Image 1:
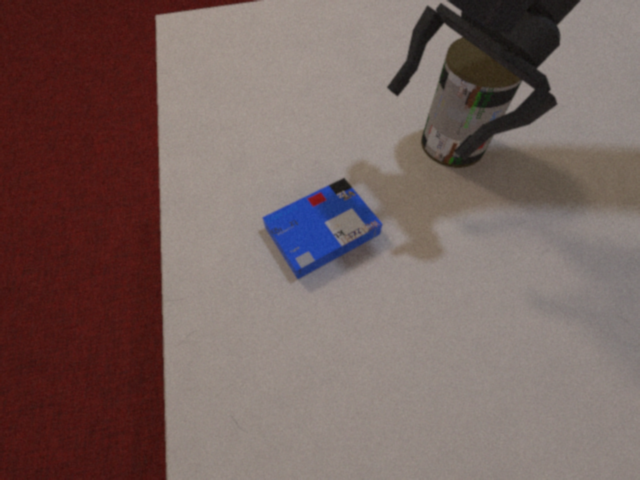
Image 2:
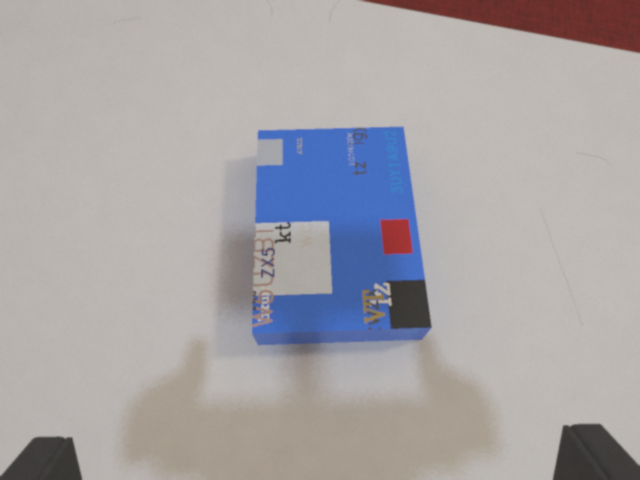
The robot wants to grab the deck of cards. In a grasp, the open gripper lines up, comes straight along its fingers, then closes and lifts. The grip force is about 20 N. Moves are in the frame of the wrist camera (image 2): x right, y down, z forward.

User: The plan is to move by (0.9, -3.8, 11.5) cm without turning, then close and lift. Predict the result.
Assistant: It's held firmly, and lifts cleanly.

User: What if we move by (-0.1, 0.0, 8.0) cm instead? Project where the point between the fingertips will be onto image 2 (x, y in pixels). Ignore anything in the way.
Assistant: (317, 349)

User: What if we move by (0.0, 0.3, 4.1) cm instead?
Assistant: (319, 395)

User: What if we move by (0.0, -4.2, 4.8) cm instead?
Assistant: (319, 223)

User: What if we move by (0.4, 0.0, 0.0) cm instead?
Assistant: (343, 460)

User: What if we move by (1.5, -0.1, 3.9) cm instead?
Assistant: (380, 382)

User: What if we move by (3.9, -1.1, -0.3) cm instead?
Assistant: (555, 403)

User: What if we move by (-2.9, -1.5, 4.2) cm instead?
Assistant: (208, 324)
